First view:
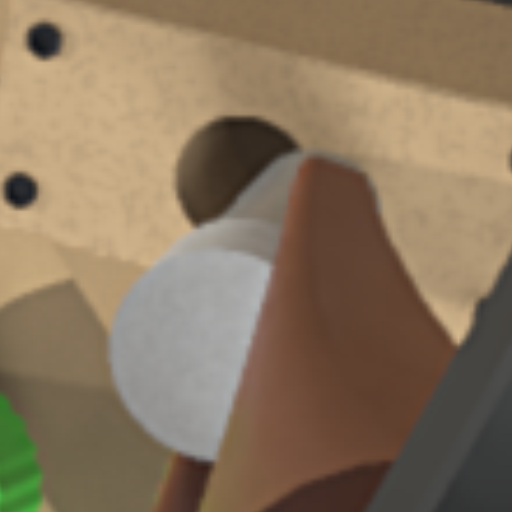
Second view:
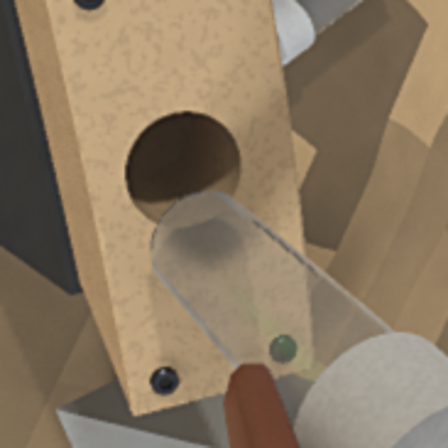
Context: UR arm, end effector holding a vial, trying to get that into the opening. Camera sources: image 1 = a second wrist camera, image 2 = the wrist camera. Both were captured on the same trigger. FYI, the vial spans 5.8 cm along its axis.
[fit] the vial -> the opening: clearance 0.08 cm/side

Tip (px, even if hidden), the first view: (316, 213)
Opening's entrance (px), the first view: (244, 184)
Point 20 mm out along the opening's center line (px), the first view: (197, 237)
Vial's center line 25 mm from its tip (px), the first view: (281, 264)
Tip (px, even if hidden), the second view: (198, 240)
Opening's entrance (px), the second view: (184, 170)
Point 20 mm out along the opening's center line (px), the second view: (228, 219)
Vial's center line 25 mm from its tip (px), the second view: (281, 321)
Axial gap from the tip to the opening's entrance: 3 mm
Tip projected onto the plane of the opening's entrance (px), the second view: (193, 233)
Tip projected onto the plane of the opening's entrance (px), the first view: (321, 206)
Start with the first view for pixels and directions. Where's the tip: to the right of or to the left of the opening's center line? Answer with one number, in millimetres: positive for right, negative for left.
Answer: 9
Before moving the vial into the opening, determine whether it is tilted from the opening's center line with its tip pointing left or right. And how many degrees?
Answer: 4.0 deg left
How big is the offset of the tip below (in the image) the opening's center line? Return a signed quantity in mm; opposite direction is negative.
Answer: 2
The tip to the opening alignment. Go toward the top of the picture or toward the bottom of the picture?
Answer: Up
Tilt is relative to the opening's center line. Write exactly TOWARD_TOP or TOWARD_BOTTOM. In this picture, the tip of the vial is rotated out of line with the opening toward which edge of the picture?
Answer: TOWARD_BOTTOM
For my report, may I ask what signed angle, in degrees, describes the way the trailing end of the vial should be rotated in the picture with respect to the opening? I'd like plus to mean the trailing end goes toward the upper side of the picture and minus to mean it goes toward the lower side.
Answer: -5.7°
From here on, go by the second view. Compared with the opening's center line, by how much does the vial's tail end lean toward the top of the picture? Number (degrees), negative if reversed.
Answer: -1.2
